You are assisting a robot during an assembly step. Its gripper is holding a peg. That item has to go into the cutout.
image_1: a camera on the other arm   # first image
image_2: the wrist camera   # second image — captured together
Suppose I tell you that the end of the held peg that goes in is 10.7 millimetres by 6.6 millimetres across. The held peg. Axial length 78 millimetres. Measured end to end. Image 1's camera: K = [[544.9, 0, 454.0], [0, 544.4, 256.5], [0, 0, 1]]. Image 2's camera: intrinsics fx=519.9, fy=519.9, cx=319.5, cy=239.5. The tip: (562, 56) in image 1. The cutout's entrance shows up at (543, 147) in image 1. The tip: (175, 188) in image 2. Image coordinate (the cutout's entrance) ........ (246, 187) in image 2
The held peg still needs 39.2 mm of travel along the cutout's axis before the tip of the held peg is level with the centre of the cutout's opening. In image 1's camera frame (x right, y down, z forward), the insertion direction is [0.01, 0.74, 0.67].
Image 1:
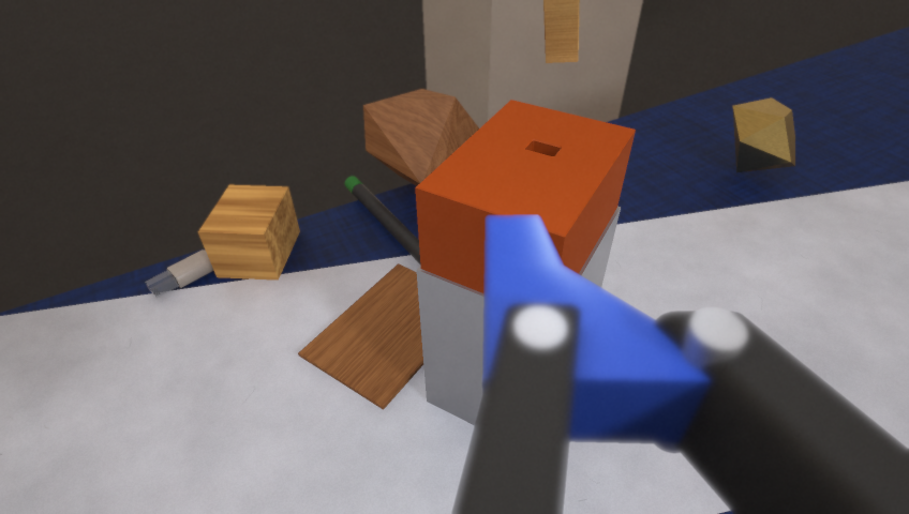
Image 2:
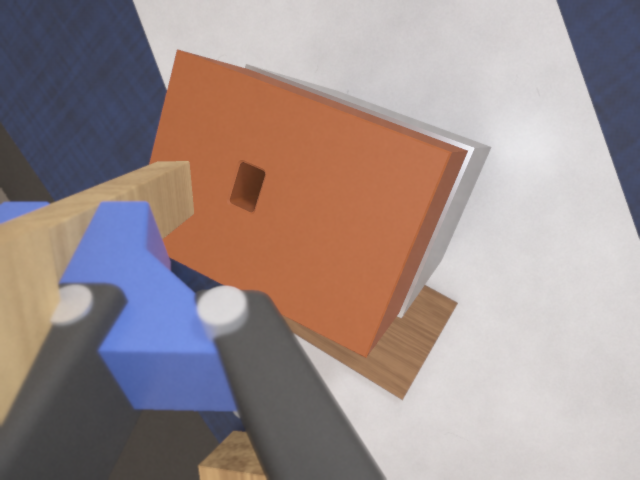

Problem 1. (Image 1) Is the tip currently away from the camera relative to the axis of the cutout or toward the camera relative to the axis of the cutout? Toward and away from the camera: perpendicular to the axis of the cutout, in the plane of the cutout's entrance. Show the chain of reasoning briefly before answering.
Image 1: tip at (562, 56), cutout at (543, 147)
Image 2: tip at (175, 188), cutout at (246, 187)
Let g be the gap along the axis, d the offset away from image 1's camera, and s the offset to the right in image 1
s ≈ 3.0 mm
In image 1 it looks 30.9 mm out along the axis: 0.86 g + 0.5 d = 30.9
In image 2 it looks 13.7 mm out along the axis: 0.49 g + 0.86 d - 0.15 s = 13.7
Solving: g = 39.4 mm, d = -6.0 mm
Answer: toward
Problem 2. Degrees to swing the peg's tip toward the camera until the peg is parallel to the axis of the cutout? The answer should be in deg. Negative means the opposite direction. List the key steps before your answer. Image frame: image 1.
If it were straight, the peg would be seen about 69° from end-on
It's seen about 52° from end-on
Its back end leans 69 - 52 = 17° toward the camera, so its tip points away from the camera
Answer: 17
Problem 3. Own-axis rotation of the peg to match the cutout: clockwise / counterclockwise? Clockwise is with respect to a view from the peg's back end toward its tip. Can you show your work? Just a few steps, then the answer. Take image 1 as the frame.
Across its tip, its midline runs from (546, 56) to (578, 55)
Matched to the cutout, that would run from (547, 53) to (577, 58)
So it's rolled about 20° counterclockwise
Answer: clockwise
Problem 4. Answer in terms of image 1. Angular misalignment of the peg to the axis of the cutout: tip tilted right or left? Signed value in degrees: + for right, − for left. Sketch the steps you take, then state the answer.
Tip at (562, 56)
10 mm back along its center line: (561, 30)
If it were straight, that would be at (565, 25)
The difference has a component of 3.4 px left
At about 3.1 px/mm, that's 3.4 / 3.1 = 1.1 mm
Its back end leans asin(1.1 / 10) = 6° that way, so its tip points right
Answer: 6
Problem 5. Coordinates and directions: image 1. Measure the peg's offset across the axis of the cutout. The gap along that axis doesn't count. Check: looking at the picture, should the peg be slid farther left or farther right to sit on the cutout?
Farther left
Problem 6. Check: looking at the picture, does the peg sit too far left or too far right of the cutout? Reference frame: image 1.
Too far right
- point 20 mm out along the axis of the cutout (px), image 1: (548, 100)
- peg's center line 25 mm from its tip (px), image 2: (120, 220)
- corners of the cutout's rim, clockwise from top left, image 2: (239, 161), (265, 171), (252, 213), (227, 202)
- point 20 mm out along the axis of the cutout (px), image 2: (204, 193)
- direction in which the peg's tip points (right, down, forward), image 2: [0.07, -0.29, 0.95]
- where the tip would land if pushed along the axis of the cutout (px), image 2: (265, 177)
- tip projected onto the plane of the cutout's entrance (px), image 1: (549, 155)
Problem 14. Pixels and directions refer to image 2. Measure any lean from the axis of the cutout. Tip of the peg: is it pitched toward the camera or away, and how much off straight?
Away, 16°
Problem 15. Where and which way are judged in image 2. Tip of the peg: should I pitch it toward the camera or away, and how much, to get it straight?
Toward, 16°
